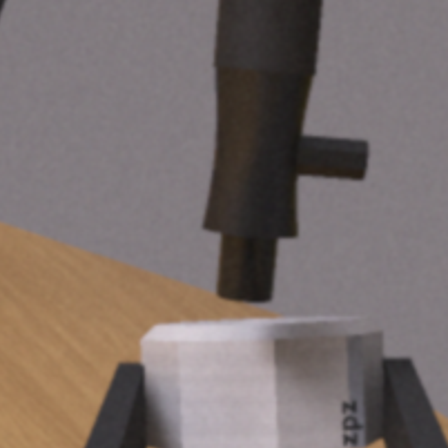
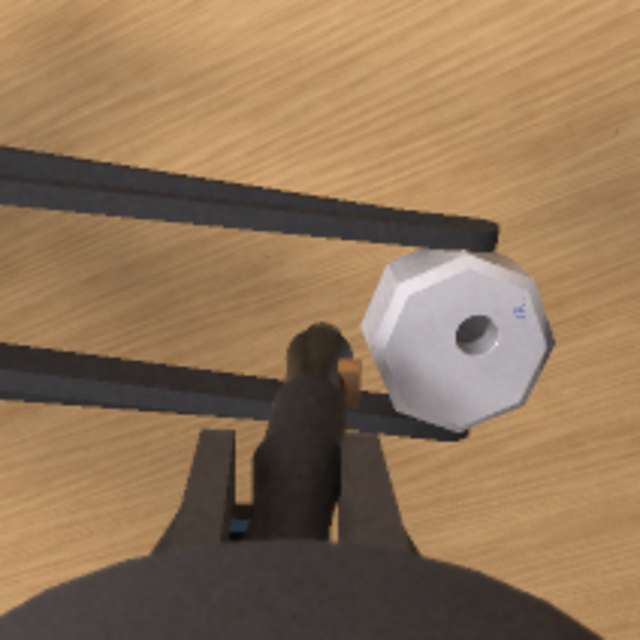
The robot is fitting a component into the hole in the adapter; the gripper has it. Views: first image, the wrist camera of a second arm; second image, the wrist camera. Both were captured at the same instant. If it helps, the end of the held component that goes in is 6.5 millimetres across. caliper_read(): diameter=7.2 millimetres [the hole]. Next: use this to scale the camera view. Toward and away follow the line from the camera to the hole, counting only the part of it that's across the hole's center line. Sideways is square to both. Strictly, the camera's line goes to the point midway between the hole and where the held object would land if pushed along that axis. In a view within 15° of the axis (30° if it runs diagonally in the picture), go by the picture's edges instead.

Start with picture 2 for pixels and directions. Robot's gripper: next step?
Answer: Tilt the component's back end 11 deg right and 2 deg to the near side, pivoting on its tip. Shift the component 23.2 mm right and 12.7 mm to the far side. Then push it straight in.
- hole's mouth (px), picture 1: (243, 321)
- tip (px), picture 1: (244, 298)
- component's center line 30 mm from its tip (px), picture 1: (268, 23)
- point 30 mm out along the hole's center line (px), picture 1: (234, 93)
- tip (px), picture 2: (323, 339)
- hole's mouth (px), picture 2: (477, 336)
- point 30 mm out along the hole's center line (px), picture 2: (520, 399)
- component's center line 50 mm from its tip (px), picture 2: (293, 502)
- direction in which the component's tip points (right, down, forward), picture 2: [0.11, -0.53, 0.84]
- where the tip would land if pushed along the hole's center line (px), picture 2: (321, 333)
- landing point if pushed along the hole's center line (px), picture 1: (245, 327)
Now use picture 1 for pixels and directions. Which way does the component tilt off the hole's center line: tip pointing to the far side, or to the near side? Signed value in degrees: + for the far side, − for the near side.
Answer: +9
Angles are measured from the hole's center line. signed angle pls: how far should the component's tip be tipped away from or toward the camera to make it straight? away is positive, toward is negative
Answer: -9°
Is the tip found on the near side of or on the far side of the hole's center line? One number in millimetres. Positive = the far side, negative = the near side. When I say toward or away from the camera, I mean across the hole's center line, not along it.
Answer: -26.4
